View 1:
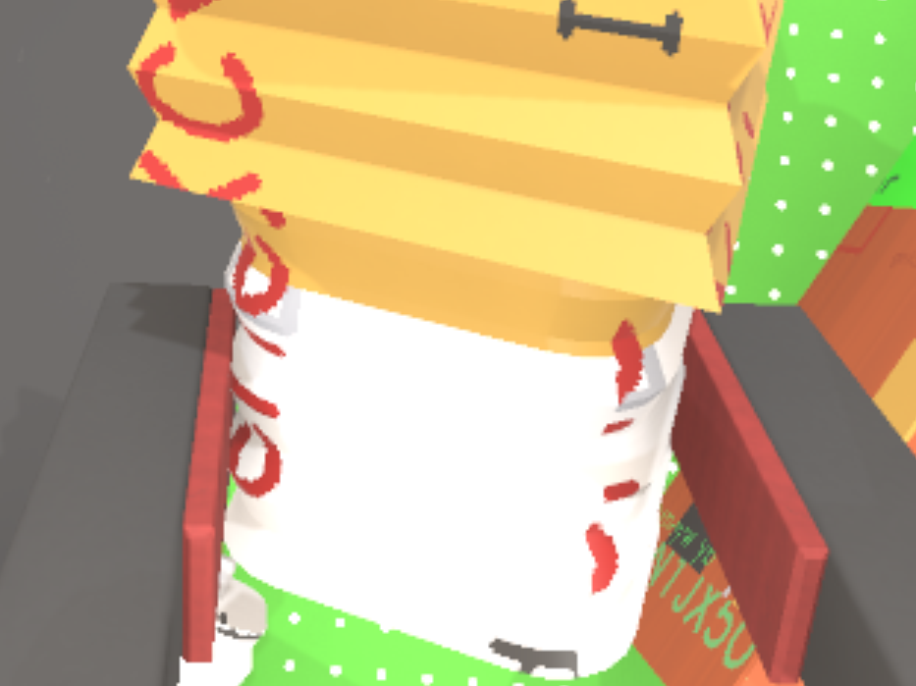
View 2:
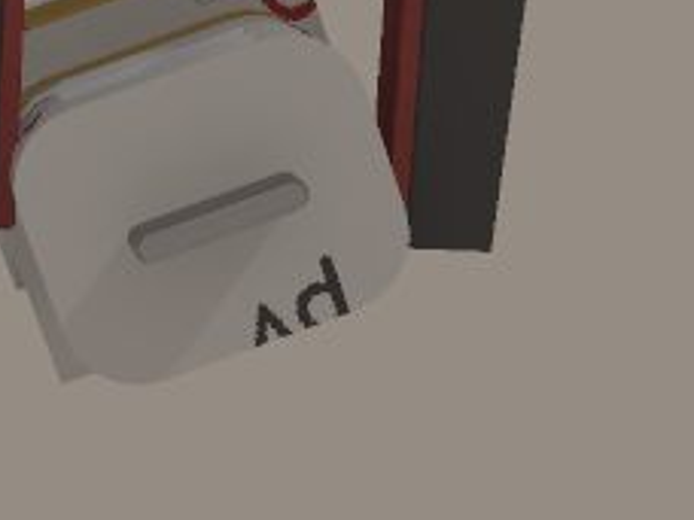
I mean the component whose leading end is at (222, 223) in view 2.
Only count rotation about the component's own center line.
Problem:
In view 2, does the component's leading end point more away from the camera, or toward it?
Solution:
toward
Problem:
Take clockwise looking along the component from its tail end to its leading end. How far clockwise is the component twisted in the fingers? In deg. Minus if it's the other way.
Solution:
23
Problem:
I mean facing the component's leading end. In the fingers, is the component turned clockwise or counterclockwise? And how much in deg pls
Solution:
23 degrees counterclockwise
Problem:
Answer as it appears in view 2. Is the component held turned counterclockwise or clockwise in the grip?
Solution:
counterclockwise
